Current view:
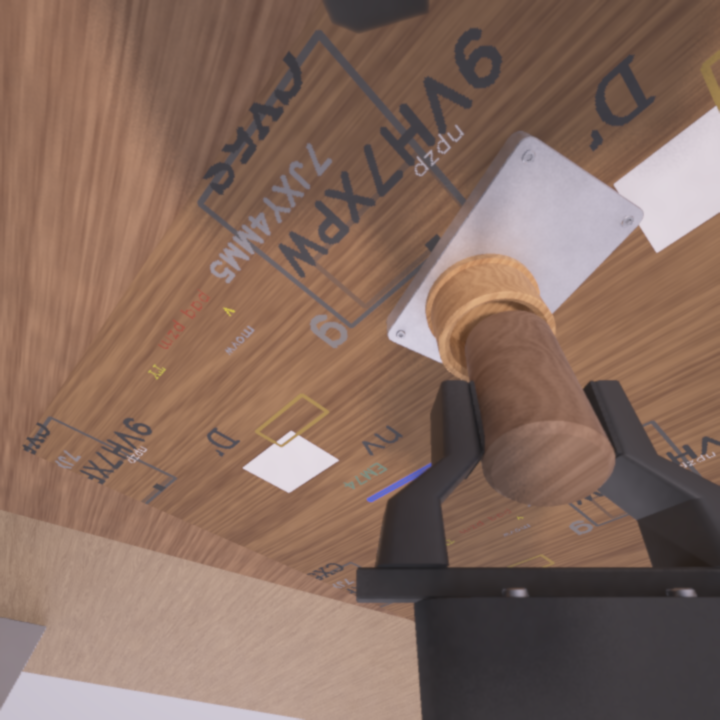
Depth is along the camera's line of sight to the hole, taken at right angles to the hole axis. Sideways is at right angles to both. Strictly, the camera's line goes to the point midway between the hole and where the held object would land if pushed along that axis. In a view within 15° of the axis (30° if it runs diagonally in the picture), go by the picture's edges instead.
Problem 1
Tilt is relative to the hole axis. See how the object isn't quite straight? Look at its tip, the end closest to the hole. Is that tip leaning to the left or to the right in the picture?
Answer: Right
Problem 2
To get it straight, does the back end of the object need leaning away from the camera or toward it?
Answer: Away from the camera
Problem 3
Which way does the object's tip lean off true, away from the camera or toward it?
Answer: Away
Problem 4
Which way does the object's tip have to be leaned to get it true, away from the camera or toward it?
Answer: Toward
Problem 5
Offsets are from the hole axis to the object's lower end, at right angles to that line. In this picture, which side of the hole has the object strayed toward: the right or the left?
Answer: It has strayed toward the right.
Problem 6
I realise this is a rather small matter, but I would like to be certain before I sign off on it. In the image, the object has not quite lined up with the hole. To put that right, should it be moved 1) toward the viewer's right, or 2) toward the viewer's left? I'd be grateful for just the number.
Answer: 2
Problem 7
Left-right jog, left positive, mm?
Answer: 3 mm
